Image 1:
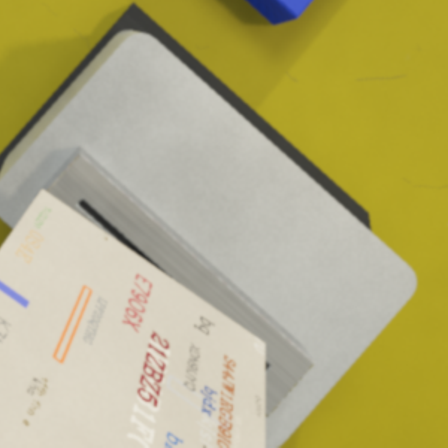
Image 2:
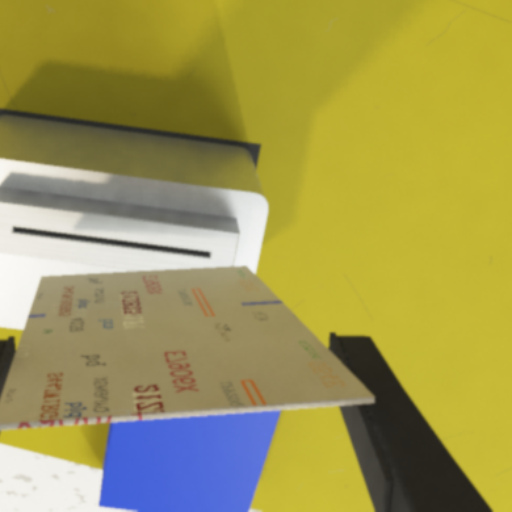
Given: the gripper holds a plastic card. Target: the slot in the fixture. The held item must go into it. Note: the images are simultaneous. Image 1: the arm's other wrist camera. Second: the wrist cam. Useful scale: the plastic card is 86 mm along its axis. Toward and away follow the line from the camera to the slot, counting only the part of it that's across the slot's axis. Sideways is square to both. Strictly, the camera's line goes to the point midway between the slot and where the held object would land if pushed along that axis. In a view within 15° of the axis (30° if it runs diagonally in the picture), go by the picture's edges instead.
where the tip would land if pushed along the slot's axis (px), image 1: [145, 250]
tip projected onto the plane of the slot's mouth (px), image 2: [146, 252]
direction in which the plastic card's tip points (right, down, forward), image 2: [-0.10, -0.02, 0.99]
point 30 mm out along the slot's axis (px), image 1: [196, 342]
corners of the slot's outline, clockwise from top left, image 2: [15, 227], [208, 252], [207, 257], [15, 232]
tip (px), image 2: [145, 271]
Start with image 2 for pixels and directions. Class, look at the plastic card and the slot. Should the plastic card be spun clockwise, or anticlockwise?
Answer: clockwise
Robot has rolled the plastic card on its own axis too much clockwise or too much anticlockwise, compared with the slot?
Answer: anticlockwise
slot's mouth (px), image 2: [112, 242]
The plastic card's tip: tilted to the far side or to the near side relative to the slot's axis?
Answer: far side
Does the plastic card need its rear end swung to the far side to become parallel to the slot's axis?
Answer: yes
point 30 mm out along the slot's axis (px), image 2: [102, 301]
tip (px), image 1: [150, 265]
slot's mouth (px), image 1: [174, 285]
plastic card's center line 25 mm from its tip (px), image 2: [153, 297]
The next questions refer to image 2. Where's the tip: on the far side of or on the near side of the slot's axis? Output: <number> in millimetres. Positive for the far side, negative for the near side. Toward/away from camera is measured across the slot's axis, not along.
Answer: +2
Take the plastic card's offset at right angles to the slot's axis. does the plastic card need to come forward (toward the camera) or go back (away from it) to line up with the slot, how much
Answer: forward, 2 mm
